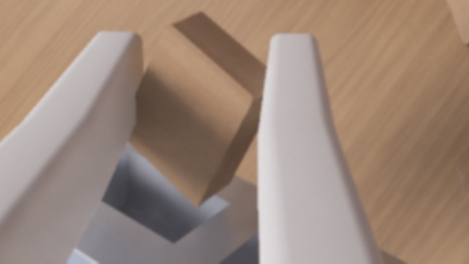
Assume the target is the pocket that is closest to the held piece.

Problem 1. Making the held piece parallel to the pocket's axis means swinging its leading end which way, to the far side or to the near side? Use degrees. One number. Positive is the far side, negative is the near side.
-13
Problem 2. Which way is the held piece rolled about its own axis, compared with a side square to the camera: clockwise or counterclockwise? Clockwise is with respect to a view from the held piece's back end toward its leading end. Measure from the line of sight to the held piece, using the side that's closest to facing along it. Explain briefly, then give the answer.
Across its leading end, its midline runs from (138, 126) to (209, 195)
Square to the camera, that would run from (126, 138) to (219, 182)
So it's rolled about 24° clockwise
Answer: clockwise
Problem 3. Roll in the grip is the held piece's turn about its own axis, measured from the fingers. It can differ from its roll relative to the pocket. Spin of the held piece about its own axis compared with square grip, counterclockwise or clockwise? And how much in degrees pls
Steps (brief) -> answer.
Across its leading end, its midline runs from (138, 126) to (209, 195)
Square in the fingers, that would run from (123, 144) to (221, 176)
So it's rolled about 35° clockwise
Answer: clockwise, 35°
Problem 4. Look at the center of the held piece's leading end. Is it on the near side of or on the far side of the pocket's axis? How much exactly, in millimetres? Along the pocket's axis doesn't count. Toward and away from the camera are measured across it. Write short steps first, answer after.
Leading end at (173, 160), pocket at (149, 193)
Gap along the axis ≈ 4.3 mm
Pushed straight in, it lands at (171, 187)
Its miss has a component of 6.0 px to the far side
Scale that way ≈ 4.34 px/mm
Offset = 6.0 / 4.34 = 1.4 mm
Answer: far side, 1.4 mm
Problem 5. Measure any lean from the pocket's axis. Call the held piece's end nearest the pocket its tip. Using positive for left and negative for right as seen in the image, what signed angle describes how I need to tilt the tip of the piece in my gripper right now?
-16°
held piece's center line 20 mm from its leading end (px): (225, 53)
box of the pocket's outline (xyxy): [69, 149, 230, 244]
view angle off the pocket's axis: 55°
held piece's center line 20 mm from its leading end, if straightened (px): (182, 27)
